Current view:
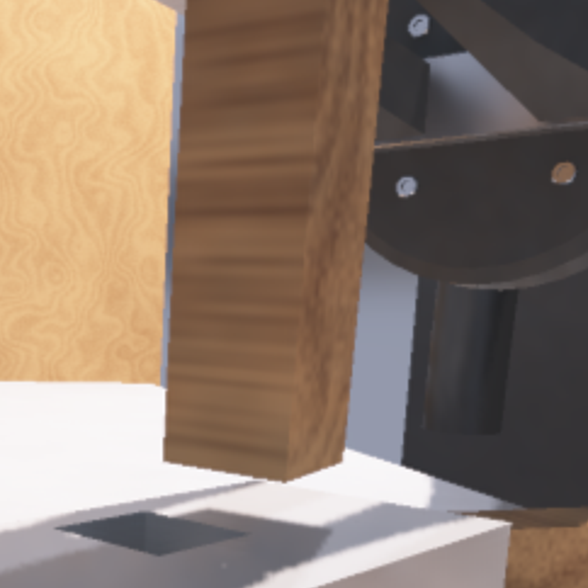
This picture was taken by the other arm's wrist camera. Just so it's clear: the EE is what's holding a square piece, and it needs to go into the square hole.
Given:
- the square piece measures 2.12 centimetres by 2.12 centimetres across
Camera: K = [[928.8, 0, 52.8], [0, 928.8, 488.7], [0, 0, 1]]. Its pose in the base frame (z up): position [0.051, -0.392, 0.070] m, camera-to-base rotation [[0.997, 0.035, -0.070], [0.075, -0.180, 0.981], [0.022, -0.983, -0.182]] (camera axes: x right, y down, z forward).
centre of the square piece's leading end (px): (253, 462)
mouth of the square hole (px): (151, 531)
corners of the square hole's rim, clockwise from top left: (51, 528), (145, 510), (252, 534), (158, 556)
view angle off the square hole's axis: 77.1°
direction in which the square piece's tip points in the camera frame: [-0.02, 0.97, 0.23]
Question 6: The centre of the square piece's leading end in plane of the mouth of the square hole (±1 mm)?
no
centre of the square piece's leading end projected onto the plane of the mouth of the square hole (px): (249, 523)
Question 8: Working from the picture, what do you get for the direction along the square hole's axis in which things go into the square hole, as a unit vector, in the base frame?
[0.00, 0.00, -1.00]
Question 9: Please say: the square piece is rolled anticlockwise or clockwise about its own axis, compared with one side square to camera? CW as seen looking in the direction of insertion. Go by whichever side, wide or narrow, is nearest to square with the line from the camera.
clockwise
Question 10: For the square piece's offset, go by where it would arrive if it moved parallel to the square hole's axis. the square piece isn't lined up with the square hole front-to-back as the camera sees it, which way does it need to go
forward, toward the camera
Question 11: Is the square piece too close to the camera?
No.
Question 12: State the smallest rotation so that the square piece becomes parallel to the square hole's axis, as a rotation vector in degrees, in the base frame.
[-3, 0, 0]
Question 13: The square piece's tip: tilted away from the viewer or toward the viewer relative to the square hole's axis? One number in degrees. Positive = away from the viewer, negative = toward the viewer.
2.7
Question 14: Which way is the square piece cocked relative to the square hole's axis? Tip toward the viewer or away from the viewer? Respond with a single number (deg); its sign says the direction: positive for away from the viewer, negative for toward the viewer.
2.7
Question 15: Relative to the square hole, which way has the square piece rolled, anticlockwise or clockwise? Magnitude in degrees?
anticlockwise, 7.9°
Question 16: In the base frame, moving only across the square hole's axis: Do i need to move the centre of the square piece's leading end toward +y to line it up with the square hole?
no
